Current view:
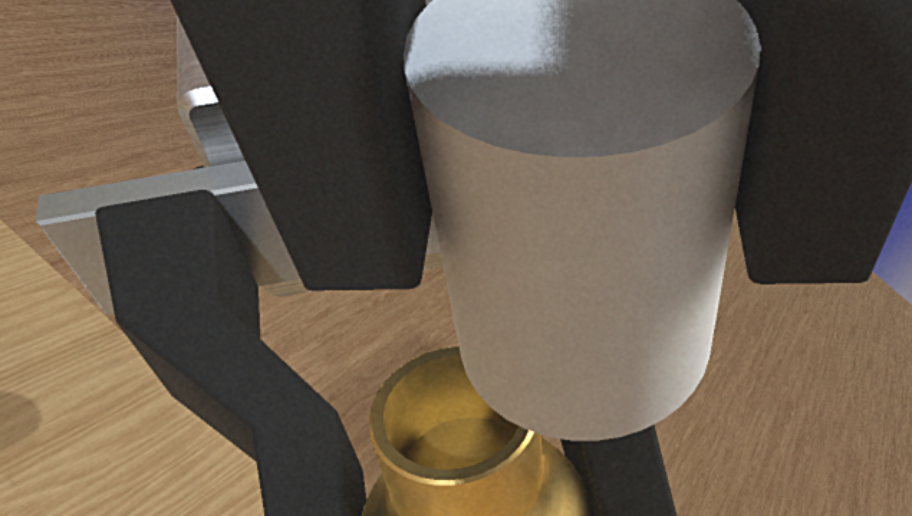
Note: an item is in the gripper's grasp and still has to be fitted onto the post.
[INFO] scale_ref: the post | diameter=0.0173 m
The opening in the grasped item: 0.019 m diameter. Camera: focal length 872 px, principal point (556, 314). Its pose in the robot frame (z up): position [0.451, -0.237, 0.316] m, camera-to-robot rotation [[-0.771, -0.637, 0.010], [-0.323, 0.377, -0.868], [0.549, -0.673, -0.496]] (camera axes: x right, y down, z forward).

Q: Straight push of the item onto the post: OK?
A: No. Swing the item's rear end 2.7° to the far side, pivoting on its leading end. Shift the item 13.6 mm left and 0.6 mm to the near side. Then slide it straight on.

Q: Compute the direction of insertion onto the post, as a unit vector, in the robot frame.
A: [-0.44, -0.40, -0.80]

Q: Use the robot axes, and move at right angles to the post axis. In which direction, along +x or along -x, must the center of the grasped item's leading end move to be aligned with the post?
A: +x

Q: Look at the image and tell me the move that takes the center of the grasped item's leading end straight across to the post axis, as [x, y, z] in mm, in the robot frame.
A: [9.2, 6.0, -8.1]
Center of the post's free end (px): (453, 409)
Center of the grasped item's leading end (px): (584, 334)
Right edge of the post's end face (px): (537, 400)
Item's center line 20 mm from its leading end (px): (582, 176)
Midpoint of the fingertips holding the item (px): (582, 196)
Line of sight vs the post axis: 36.9°
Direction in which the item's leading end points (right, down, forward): [0.03, 0.64, 0.77]
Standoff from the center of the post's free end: 8.7 mm
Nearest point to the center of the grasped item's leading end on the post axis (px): (442, 355)
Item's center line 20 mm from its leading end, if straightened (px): (582, 168)
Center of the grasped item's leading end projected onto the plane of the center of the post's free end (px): (585, 389)
